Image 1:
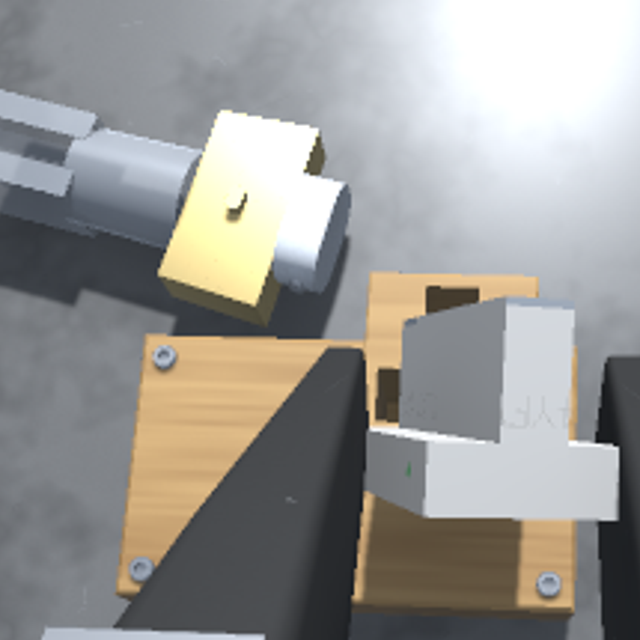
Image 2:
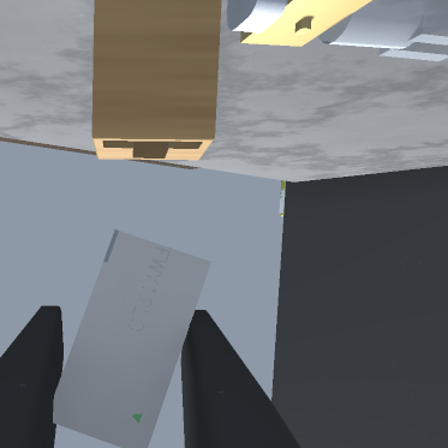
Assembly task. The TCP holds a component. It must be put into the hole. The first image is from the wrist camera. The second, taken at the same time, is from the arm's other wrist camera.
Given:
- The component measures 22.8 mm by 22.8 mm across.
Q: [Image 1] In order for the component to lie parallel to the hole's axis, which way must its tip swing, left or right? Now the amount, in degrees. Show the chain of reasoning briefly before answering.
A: Tip at x=424, y=402
30 mm back along its center line: x=489, y=406
If it were straight, that would be at x=413, y=328
The difference has a component of 67.9 px right
At about 8.61 px/mm, that's 67.9 / 8.61 = 7.9 mm
Its rear end leans asin(7.9 / 30) = 15° that way, so its tip points left
Final answer: 15° right

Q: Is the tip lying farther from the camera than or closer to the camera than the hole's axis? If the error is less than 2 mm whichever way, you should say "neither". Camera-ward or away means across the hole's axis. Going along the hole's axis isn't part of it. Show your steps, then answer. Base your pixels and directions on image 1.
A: Image 1: tip at x=424, y=402, hole at x=450, y=354
Image 2: tip at x=158, y=260, hole at x=150, y=150
Let g be the gap along the axis, d the offset away from image 1's camera, and s the offset to the right in image 1
s ≈ -4.7 mm
In image 1 it looks -6.6 mm out along the axis: 0.33 g + 0.94 d + 0.03 s = -6.6
In image 2 it looks 25.3 mm out along the axis: 0.98 g + 0.17 d + 0.02 s = 25.3
Solving: g = 28.9 mm, d = -17.0 mm
Final answer: closer

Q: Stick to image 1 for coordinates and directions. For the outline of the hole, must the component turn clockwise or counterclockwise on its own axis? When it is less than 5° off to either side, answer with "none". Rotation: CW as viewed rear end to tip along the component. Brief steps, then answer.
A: Across its tip, its midline runs from x=421, y=482 to x=428, y=321
Matched to the hole, that would run from x=418, y=482 to x=430, y=322
So it's rolled about 2° counterclockwise
Final answer: none

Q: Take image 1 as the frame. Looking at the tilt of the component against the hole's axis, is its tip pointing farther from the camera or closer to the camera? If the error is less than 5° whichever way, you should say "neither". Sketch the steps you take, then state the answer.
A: Tip at x=424, y=402
30 mm back along its center line: x=489, y=406
If it were straight, that would be at x=413, y=328
The difference has a component of 78.3 px closer to the camera
At about 8.17 px/mm, that's 78.3 / 8.17 = 9.6 mm
Its rear end leans asin(9.6 / 30) = 19° that way, so its tip points farther from the camera
Final answer: farther

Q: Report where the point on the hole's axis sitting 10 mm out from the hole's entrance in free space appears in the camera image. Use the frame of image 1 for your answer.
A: x=449, y=333

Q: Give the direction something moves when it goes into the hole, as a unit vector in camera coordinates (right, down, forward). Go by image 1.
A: [0.04, 0.26, 0.96]

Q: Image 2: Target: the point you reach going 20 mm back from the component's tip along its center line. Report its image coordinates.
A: x=131, y=336

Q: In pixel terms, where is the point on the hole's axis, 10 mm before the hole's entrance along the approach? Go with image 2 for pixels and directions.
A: x=149, y=189

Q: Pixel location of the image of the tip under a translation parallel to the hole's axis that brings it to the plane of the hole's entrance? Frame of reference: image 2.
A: x=163, y=136

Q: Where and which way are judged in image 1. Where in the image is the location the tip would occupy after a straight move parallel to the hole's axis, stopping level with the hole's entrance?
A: x=432, y=452

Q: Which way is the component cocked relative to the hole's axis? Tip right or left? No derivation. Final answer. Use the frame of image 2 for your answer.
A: right

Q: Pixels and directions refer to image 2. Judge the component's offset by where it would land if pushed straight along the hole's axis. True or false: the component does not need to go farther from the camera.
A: False

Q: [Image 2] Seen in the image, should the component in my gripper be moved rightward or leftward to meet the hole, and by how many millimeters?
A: Leftward, 3.1 mm
